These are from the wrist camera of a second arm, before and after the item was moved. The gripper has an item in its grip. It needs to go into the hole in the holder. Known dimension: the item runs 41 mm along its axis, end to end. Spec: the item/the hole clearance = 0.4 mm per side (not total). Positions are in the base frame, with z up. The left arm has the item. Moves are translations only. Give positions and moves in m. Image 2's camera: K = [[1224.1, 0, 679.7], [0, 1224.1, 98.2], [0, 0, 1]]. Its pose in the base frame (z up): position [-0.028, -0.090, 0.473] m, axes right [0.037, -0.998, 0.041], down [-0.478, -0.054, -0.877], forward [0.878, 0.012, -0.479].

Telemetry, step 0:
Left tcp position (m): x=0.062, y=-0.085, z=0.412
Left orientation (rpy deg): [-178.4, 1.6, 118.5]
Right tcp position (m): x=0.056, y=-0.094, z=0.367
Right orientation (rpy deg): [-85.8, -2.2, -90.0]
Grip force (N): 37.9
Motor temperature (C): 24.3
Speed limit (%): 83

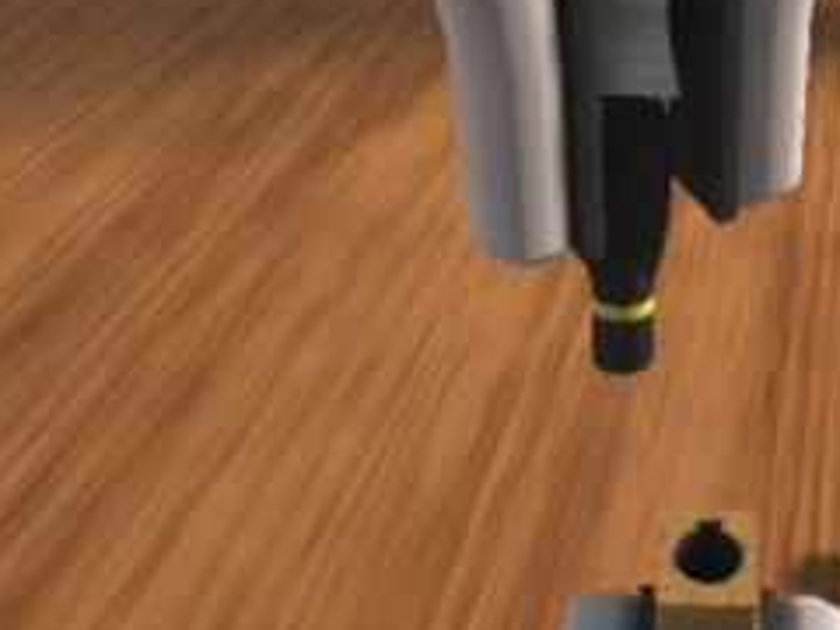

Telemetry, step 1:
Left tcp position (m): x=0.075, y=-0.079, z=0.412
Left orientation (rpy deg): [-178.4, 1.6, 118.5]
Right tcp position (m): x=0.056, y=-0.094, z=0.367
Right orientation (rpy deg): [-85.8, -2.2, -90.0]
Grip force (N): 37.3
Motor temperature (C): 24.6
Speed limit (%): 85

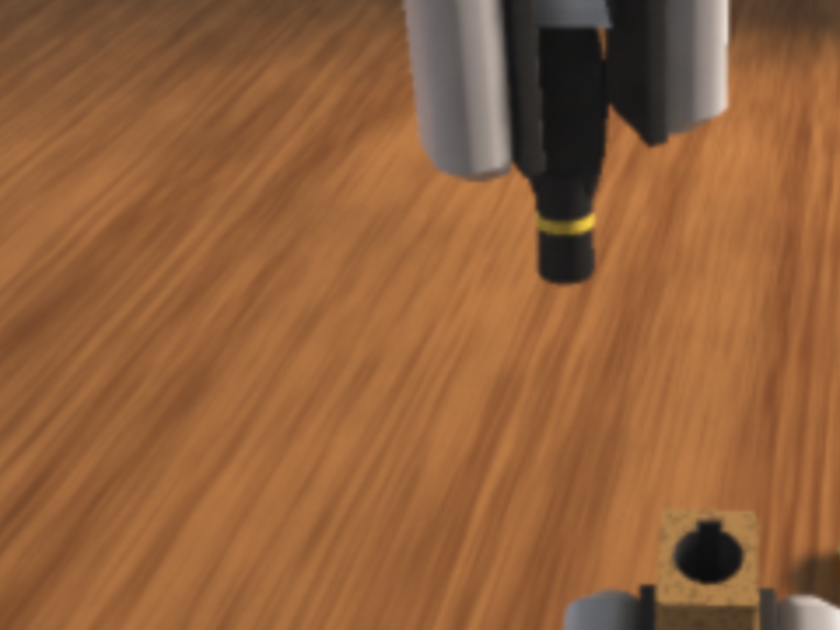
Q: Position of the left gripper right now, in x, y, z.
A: x=0.075, y=-0.079, z=0.412

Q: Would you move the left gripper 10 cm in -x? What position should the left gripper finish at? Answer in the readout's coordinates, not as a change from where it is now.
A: x=-0.025, y=-0.079, z=0.412
